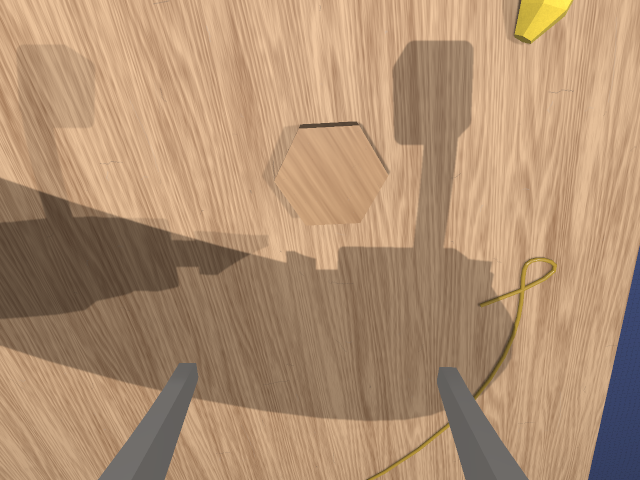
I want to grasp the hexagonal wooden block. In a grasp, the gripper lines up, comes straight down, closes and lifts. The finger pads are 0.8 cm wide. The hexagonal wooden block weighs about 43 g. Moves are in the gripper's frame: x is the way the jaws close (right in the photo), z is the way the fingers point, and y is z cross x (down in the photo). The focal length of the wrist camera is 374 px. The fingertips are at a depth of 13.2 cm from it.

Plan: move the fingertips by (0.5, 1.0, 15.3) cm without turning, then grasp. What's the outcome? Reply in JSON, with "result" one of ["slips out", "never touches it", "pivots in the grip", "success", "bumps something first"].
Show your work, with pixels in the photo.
Open fingertips: (269, 228) and (384, 230)
Their height above the table: 0.3 cm
Way in: clear.
Between the pads: nothing. They close 0.6 cm to the side of it.
Answer: {"result": "never touches it"}
